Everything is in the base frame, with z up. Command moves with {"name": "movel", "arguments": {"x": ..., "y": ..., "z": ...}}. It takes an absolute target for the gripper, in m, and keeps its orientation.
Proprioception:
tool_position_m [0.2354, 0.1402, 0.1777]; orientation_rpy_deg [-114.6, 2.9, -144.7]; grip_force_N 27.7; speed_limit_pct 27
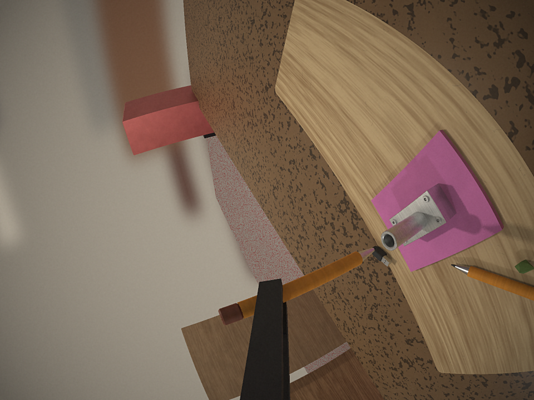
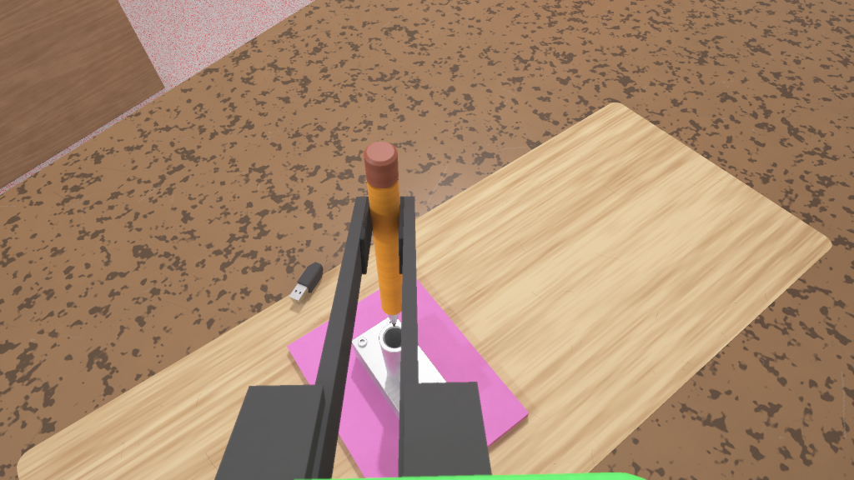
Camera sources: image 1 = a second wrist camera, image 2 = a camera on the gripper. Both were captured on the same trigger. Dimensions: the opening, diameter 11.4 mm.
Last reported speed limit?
27%
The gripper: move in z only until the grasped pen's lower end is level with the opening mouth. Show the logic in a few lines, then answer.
Now at [0.2354, 0.1402, 0.1777]
Move by [0.0000, 0.0000, -0.0127]
x: 0.2354 + 0.0000 = 0.2354
y: 0.1402 + 0.0000 = 0.1402
z: 0.1777 - 0.0127 = 0.1650
=> {"name": "movel", "arguments": {"x": 0.2354, "y": 0.1402, "z": 0.1650}}
